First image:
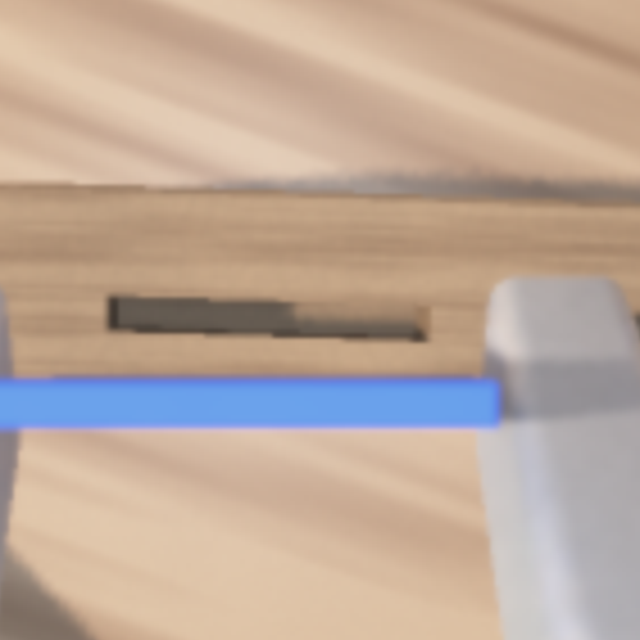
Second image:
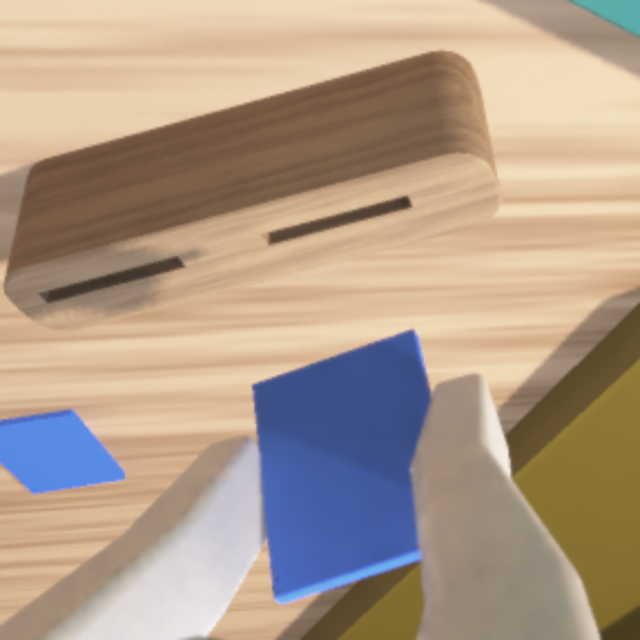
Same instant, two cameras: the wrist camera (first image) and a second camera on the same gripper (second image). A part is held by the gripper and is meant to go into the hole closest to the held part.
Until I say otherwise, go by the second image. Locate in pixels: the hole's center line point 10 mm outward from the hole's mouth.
[339, 267]

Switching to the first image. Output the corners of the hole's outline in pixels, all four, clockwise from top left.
[107, 295], [431, 305], [429, 341], [106, 331]

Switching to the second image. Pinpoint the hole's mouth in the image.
[337, 220]

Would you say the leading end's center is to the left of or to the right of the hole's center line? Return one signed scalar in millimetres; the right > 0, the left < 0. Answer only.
-1.2

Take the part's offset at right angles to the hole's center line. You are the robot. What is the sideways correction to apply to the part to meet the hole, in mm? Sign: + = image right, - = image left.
+1.2 mm

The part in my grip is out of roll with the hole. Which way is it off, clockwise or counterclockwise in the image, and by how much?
Counterclockwise, by 1.9°.

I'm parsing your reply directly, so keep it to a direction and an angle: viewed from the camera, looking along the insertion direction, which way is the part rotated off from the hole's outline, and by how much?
counterclockwise 1.9°

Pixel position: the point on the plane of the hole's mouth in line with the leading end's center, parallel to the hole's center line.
[328, 204]

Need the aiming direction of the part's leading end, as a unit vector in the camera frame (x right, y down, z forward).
[-0.23, -0.81, 0.54]

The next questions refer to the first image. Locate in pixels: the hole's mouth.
[268, 318]

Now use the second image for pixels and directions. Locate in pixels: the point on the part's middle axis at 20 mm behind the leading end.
[355, 485]

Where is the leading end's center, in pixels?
[335, 359]

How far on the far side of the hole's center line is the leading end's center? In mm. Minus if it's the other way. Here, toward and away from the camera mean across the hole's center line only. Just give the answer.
-3.6

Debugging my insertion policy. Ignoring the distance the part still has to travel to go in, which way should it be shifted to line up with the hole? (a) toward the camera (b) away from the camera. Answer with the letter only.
b

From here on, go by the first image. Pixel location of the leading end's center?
[272, 394]

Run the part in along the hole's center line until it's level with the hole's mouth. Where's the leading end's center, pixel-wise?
[266, 368]

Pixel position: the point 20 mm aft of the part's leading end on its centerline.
[247, 399]

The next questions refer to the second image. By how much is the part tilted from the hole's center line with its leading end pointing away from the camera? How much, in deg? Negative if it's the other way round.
-1.0

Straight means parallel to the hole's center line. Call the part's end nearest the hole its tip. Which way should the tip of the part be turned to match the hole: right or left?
Right

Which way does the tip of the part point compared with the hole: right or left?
Left

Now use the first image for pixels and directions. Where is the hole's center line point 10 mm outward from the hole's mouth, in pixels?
[270, 322]

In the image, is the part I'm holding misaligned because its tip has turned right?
Yes

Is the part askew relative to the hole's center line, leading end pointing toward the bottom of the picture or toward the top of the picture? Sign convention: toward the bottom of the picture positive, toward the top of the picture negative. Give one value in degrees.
2.9

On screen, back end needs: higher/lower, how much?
Lower, 2.9°
